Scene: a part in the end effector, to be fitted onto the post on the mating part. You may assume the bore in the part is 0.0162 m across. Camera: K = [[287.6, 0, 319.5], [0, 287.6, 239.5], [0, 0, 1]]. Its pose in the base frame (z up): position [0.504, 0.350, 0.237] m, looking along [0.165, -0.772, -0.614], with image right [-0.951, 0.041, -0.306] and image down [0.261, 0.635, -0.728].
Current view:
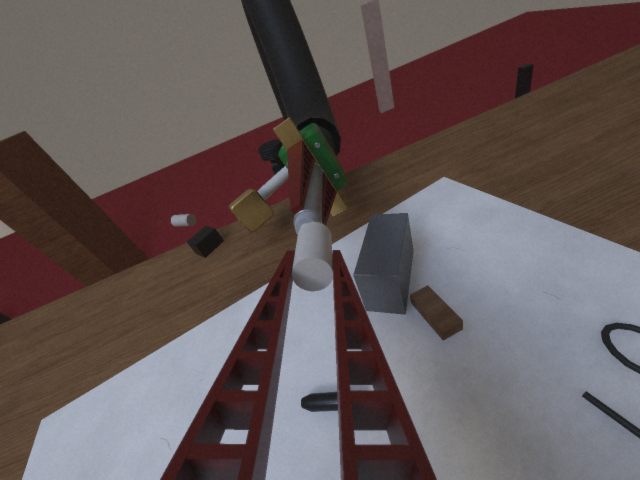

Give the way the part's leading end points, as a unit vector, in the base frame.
[0.00, -0.99, -0.17]
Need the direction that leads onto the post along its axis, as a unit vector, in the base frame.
[0.00, -0.99, -0.17]
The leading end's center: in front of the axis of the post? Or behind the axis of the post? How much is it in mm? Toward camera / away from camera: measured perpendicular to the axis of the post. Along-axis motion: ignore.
behind, 1 mm
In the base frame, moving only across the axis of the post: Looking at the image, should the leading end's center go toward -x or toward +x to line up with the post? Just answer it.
+x
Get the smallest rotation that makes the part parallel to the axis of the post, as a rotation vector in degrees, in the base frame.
[0, 0, 0]
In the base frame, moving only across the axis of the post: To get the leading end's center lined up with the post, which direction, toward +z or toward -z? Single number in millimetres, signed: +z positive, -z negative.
3
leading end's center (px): (314, 236)
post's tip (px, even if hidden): (306, 233)
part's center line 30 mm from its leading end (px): (312, 267)
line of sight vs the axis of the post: 29 degrees
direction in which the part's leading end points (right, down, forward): [0.01, -0.50, 0.87]
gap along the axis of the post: 2 mm
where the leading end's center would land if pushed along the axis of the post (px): (314, 235)
